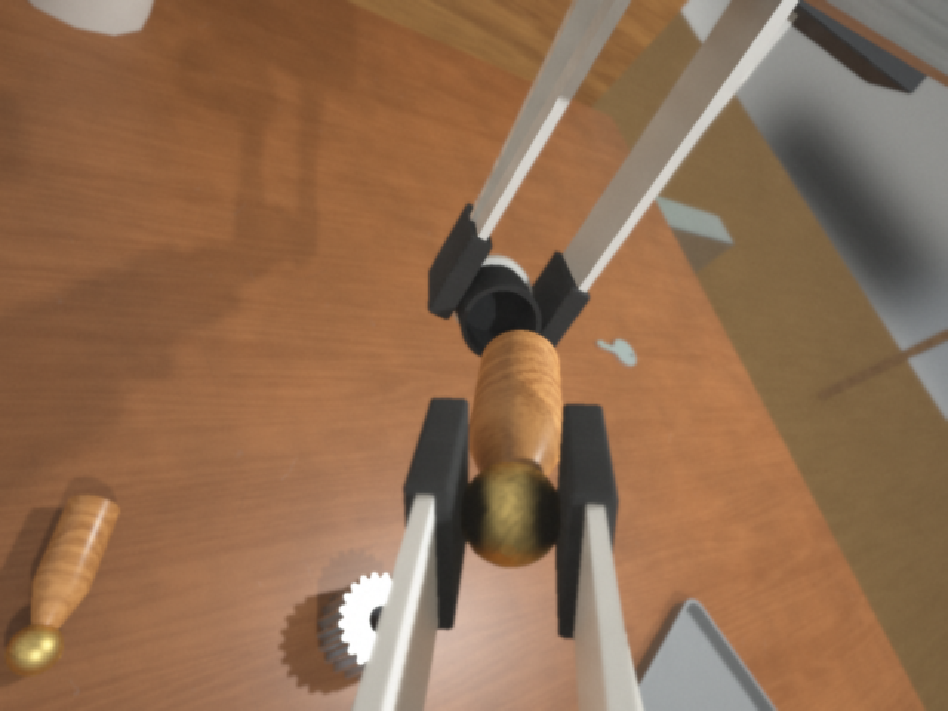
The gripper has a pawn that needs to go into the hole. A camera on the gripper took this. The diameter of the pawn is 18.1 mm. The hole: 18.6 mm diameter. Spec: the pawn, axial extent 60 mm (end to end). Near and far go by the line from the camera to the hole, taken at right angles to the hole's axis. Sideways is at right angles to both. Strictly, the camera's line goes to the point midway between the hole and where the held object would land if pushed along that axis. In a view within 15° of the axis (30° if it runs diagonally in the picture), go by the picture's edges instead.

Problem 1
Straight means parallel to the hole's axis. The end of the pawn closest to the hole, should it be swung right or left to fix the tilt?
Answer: It should be swung left.
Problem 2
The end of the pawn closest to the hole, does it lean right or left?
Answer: It leans right.
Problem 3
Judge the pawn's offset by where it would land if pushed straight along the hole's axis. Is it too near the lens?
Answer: No
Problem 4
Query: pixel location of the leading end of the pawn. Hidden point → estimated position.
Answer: (519, 365)
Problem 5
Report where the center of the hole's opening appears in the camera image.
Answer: (501, 324)
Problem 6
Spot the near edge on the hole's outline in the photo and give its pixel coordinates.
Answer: (489, 293)
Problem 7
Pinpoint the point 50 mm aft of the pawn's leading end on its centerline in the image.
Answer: (511, 506)
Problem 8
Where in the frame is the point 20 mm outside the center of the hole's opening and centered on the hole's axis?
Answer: (514, 357)
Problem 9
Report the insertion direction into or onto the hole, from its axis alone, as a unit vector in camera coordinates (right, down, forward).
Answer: [-0.11, -0.42, 0.90]
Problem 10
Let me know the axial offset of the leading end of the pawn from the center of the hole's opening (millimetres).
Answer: 21.5 mm
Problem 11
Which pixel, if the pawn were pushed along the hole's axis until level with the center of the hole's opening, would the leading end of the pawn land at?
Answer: (505, 329)
